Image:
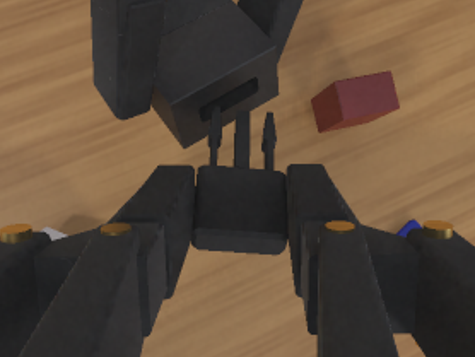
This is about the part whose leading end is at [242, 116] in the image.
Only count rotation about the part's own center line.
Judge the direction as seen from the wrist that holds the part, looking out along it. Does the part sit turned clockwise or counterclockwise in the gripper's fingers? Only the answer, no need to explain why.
clockwise
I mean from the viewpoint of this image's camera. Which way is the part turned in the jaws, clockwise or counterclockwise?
clockwise
